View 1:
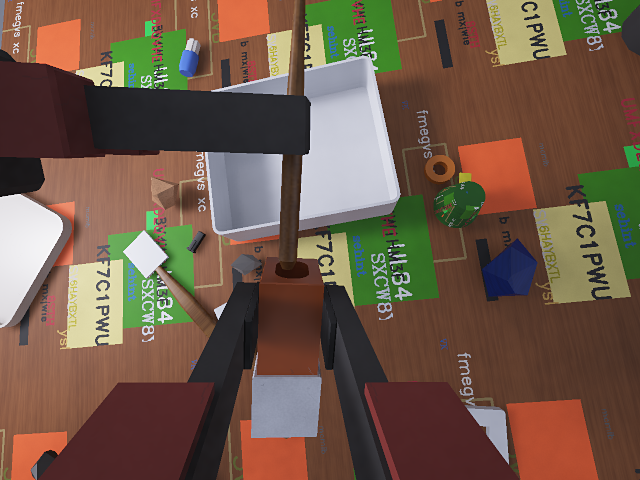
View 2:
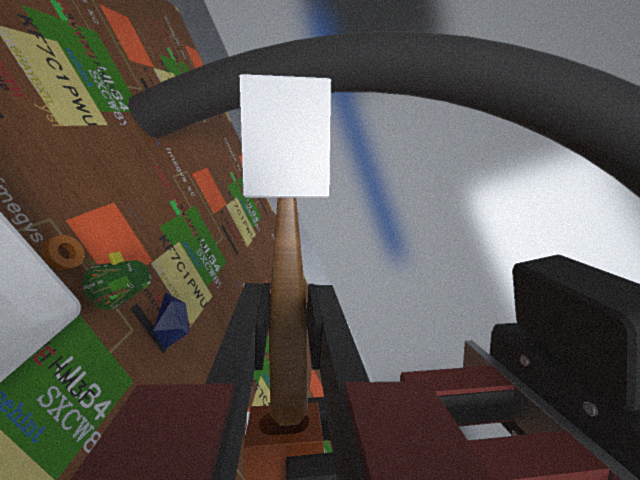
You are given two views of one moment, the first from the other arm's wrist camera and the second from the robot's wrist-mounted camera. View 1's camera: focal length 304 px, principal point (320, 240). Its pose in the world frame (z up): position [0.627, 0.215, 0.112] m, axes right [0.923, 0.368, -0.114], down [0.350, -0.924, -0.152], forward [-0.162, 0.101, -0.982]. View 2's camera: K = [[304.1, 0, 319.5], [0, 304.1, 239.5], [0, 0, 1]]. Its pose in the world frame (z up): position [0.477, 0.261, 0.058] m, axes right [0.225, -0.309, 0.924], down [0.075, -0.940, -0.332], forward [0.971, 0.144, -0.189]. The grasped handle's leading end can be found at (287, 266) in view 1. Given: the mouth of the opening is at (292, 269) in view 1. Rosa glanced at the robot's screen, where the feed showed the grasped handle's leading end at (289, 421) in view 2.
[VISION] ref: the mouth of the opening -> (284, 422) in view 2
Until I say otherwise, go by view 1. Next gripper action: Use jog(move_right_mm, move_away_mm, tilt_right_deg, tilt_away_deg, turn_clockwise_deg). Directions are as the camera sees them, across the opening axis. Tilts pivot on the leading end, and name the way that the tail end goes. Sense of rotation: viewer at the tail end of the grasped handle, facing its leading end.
jog(1.9, 2.0, 0, 0, 0)
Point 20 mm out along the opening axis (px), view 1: (294, 218)
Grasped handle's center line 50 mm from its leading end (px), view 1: (293, 127)
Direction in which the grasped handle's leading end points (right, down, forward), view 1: [-0.07, 0.97, 0.23]
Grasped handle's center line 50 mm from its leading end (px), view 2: (287, 305)
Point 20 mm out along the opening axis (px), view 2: (283, 378)
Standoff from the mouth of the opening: 2 mm
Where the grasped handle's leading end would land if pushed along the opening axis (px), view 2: (289, 425)
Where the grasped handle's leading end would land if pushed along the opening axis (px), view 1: (287, 270)
